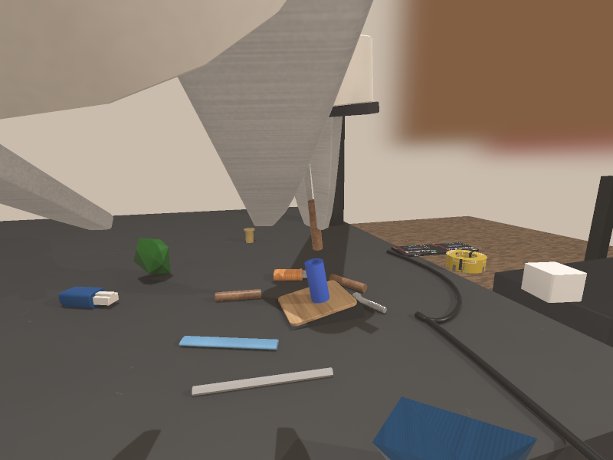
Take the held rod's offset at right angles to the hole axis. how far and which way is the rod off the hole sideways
5.3 mm right

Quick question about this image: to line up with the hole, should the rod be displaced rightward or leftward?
It should be displaced leftward.

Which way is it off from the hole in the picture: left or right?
Right

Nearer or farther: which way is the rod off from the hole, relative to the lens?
Farther

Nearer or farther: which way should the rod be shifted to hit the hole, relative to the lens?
Nearer

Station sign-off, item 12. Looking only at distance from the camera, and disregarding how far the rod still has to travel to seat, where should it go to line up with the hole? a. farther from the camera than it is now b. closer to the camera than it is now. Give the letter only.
b

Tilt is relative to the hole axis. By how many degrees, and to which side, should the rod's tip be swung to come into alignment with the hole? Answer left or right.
4.1 degrees, right

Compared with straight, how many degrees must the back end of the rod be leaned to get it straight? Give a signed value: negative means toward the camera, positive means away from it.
+6.5°

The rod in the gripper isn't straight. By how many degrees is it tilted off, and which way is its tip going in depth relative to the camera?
6.5°, tip away from the camera
